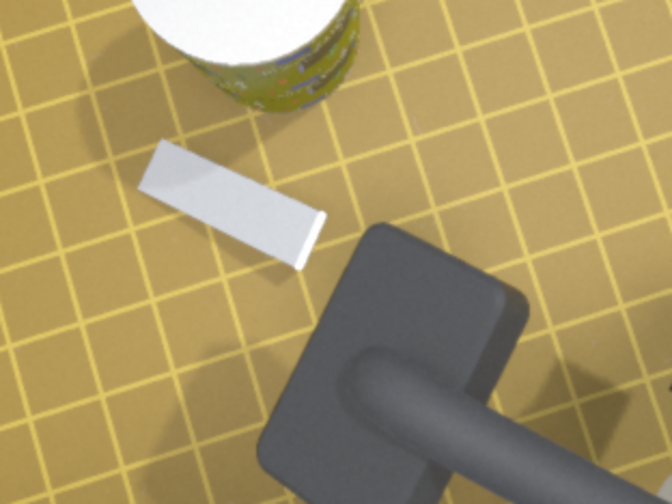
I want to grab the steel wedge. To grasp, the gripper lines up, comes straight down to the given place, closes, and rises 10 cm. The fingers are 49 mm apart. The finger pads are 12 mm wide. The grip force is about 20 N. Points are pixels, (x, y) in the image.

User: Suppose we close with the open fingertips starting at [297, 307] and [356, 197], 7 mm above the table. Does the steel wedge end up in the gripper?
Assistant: Yes.
